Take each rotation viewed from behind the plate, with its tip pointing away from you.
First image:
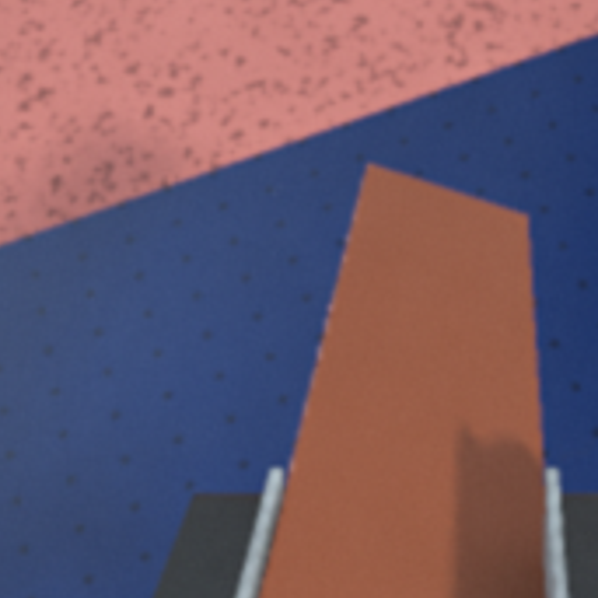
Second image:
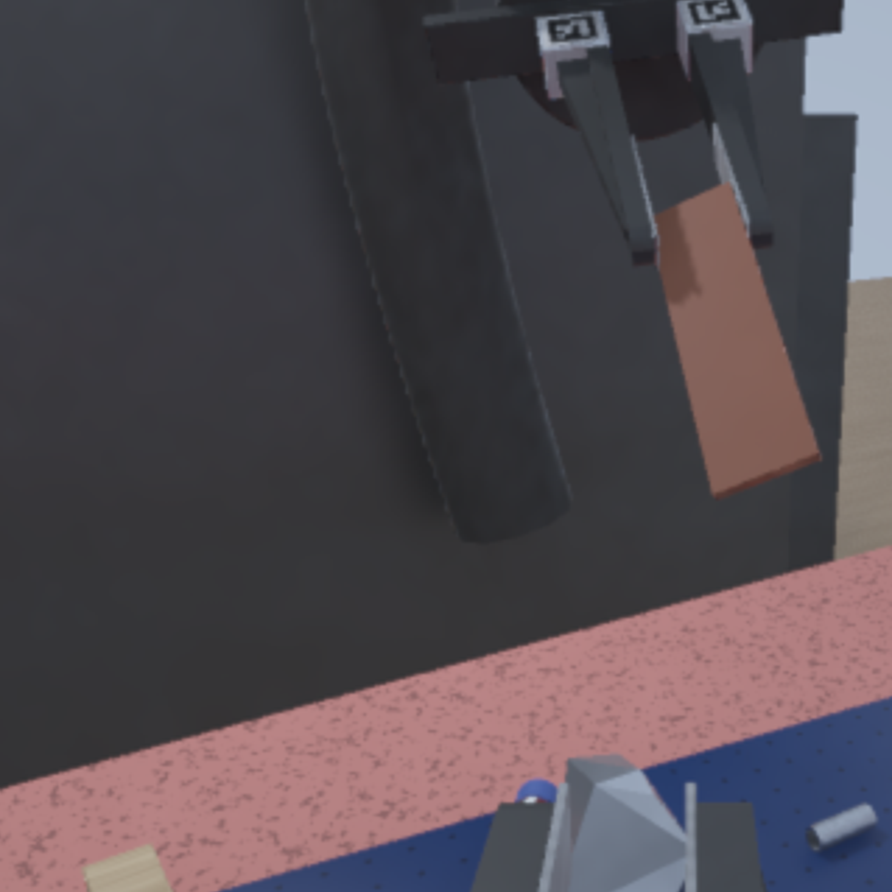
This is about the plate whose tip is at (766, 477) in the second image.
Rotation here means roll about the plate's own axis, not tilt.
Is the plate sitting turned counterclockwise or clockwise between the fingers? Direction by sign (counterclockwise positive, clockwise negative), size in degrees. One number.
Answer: -20
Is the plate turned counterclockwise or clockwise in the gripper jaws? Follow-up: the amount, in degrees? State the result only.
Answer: Clockwise, 20 deg
